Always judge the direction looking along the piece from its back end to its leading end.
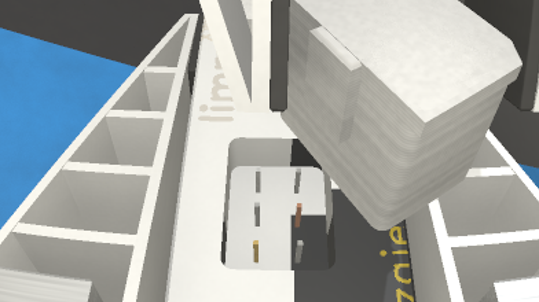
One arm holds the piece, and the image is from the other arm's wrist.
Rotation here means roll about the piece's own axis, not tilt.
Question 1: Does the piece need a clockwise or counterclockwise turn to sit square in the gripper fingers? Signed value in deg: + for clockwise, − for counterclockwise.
31.9
